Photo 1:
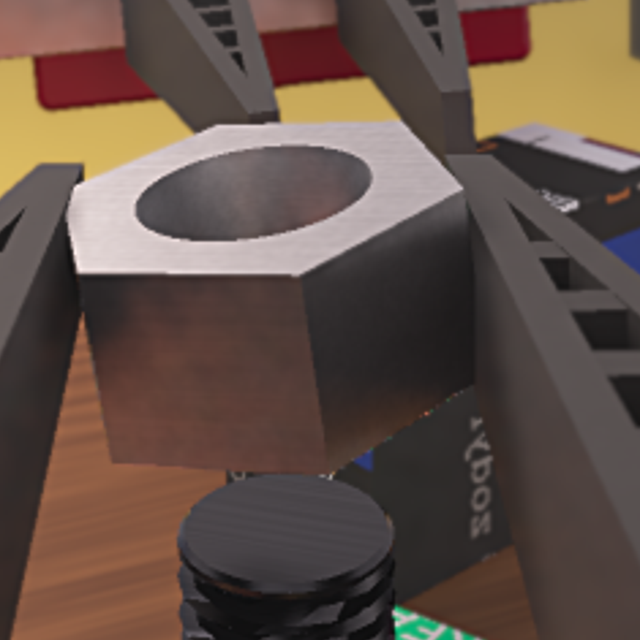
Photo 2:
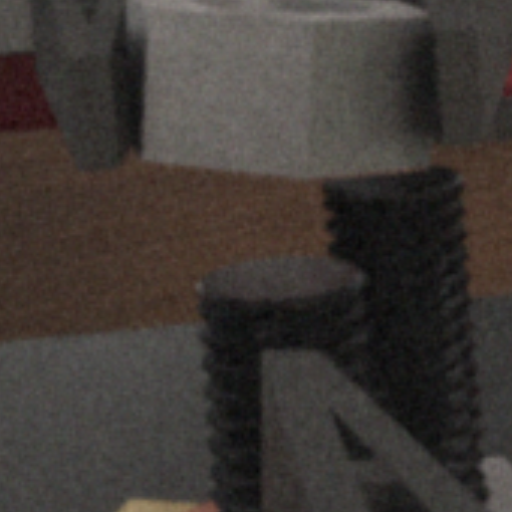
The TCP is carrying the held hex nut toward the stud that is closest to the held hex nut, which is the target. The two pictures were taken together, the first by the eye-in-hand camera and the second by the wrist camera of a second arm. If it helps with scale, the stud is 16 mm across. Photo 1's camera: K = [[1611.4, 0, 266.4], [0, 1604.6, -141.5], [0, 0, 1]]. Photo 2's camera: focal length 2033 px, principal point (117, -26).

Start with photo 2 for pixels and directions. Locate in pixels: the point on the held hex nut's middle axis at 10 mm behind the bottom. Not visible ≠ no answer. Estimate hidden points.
(276, 43)
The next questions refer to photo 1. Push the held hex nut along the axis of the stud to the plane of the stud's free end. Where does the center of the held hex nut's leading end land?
(283, 525)
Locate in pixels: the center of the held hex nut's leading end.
(281, 371)
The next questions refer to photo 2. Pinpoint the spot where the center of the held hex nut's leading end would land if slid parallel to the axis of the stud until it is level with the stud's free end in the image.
(280, 277)
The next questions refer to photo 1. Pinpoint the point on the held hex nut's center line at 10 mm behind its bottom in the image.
(260, 238)
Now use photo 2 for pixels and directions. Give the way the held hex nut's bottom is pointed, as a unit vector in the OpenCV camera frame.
[-0.04, 1.00, 0.08]
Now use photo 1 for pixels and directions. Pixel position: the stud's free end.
(285, 525)
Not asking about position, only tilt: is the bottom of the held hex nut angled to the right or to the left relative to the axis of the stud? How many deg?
Right, 7°
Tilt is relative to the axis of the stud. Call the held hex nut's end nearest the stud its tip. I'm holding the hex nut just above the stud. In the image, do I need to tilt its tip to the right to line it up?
No
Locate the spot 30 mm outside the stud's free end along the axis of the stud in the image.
(278, 118)
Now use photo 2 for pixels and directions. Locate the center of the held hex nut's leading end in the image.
(270, 152)
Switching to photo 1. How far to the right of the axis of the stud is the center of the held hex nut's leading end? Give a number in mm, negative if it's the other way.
-0.1
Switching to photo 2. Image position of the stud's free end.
(279, 277)
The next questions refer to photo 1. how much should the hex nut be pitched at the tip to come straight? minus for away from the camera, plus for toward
+3°
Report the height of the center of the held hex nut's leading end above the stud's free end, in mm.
11.6 mm
